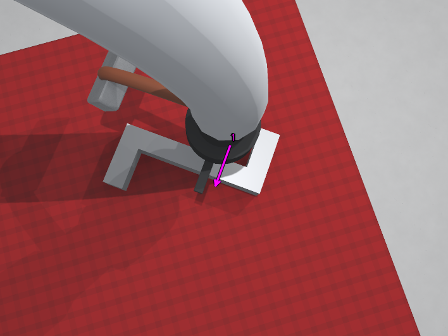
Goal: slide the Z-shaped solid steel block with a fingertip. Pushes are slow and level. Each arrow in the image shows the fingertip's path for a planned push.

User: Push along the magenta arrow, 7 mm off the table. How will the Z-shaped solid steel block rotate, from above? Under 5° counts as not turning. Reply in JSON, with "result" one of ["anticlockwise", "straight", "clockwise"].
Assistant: {"result": "clockwise"}

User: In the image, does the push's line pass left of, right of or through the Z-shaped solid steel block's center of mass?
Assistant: Right of it

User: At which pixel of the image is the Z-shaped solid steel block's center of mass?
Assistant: [192, 160]

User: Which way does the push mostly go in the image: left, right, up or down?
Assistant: down

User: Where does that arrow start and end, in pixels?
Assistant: From [230, 145] to [215, 185]
